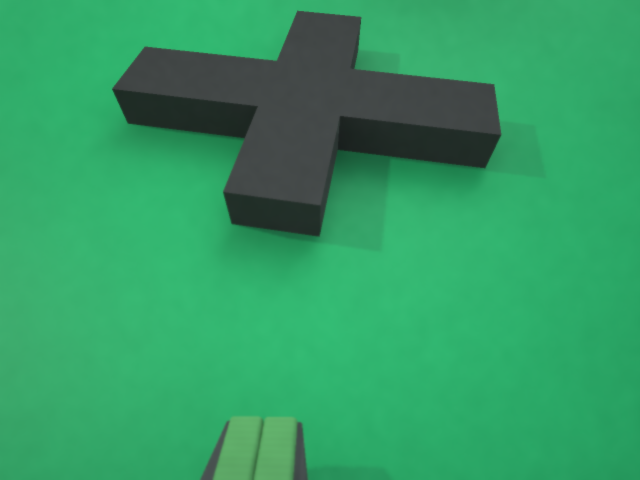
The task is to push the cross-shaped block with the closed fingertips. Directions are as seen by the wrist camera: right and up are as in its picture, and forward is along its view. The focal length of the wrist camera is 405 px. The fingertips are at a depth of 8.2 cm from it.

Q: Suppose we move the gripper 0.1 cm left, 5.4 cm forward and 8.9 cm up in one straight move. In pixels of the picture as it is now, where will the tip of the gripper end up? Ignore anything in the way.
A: (285, 100)

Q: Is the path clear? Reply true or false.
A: false

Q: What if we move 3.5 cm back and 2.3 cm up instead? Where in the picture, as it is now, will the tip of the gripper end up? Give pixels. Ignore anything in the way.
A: (223, 406)

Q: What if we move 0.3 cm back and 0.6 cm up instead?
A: (263, 427)
